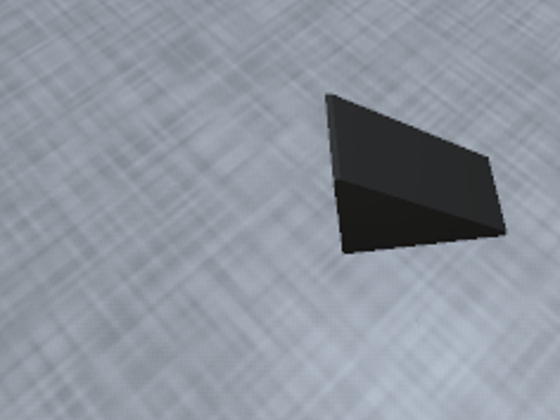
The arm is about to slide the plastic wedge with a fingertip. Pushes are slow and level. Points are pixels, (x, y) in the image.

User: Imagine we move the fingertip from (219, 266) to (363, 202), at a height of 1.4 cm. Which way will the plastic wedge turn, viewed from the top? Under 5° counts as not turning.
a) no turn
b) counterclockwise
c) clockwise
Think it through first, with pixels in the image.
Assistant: In the image, it goes mostly right.
The center of mass is at (395, 184). Projected to the push's height, it's at (395, 189).
The push's line passes through the center of mass.
Pushing right, through the center of mass, slides it with almost no turn.
Answer: a
